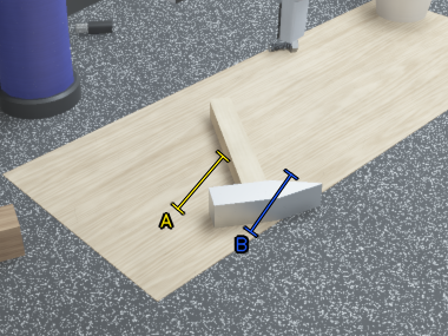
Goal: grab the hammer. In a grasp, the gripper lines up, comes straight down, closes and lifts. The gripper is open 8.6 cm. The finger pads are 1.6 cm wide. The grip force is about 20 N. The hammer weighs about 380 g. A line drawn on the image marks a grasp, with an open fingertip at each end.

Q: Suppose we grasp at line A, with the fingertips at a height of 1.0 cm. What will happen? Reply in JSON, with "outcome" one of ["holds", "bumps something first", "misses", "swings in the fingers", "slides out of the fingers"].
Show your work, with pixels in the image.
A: Open fingertips: (177, 208) and (222, 156)
Way in: a finger hits the hammer at (228, 150).
Answer: {"outcome": "bumps something first"}
